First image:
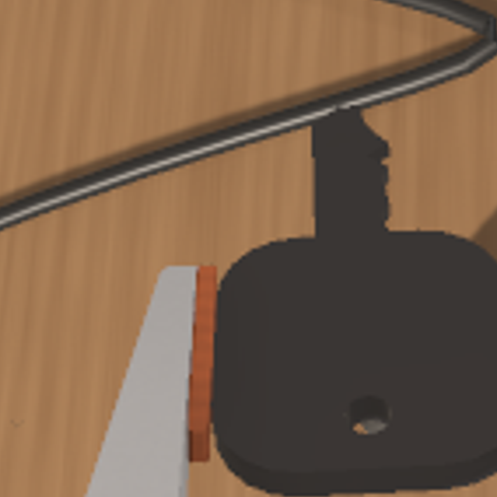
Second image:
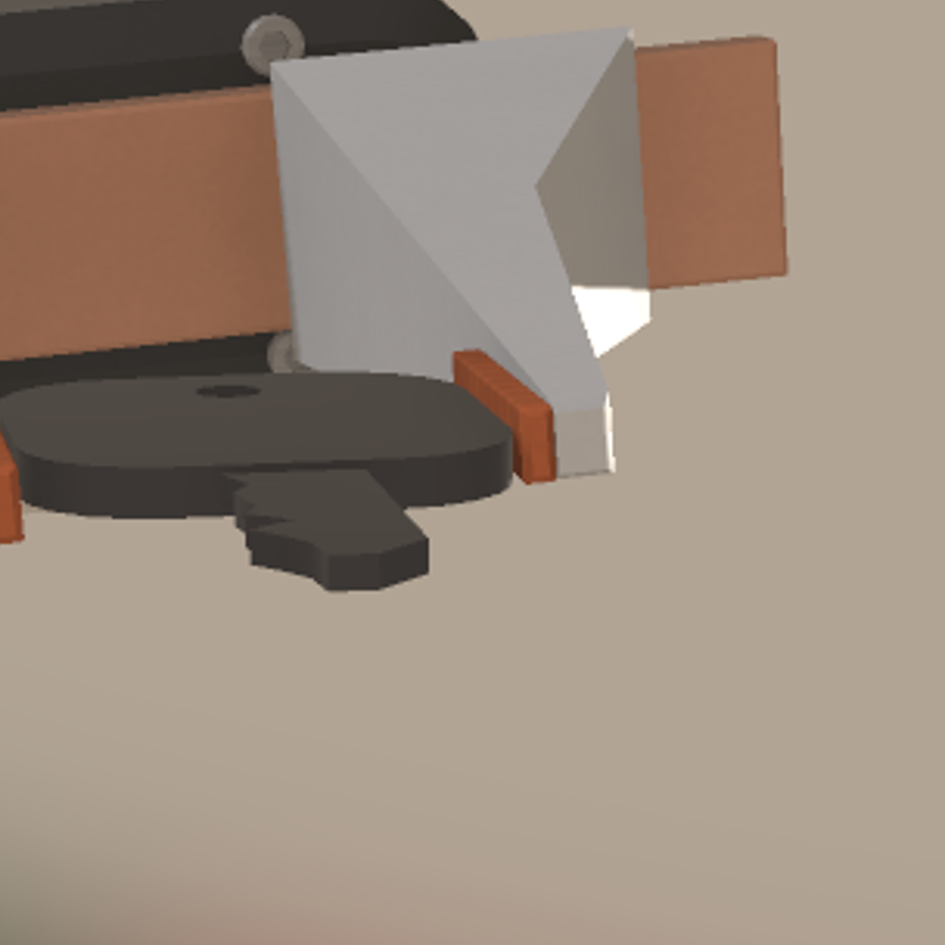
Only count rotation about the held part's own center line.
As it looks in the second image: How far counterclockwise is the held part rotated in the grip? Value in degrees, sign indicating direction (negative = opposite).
-4

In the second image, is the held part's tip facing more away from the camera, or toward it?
toward

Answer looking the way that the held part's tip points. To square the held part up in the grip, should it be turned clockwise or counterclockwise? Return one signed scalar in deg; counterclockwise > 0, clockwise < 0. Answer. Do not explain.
-4
